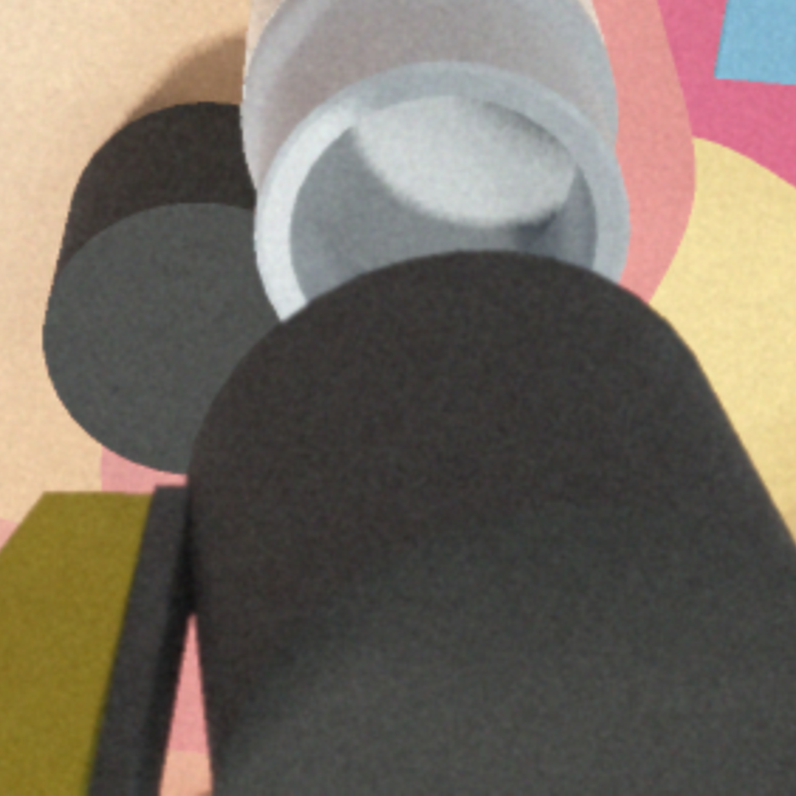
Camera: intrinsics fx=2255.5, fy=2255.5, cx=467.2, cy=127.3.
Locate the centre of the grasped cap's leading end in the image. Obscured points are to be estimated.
[458, 492]
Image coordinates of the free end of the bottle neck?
[443, 238]
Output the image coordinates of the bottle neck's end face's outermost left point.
[263, 258]
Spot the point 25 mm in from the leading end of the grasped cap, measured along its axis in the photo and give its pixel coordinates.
[534, 736]
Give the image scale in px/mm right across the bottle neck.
12.4
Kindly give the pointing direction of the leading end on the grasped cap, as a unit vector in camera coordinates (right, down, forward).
[-0.17, -0.40, 0.90]
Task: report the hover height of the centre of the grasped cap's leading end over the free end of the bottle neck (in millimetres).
36 mm
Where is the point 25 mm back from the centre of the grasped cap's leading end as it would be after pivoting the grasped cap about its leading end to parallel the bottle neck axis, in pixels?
[483, 738]
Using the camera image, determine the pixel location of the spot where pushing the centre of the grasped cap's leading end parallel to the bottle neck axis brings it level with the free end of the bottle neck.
[433, 248]
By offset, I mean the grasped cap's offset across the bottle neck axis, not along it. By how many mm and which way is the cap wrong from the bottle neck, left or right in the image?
1 mm left
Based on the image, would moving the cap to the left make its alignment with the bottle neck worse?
Yes
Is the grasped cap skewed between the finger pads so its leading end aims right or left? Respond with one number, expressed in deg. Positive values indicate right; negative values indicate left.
-10
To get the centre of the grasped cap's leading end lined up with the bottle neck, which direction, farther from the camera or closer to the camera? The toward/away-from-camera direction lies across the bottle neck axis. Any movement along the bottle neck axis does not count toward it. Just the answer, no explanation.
closer
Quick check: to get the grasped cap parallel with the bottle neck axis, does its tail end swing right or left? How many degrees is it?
left, 7°
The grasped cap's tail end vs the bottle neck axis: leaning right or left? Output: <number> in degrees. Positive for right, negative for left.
7
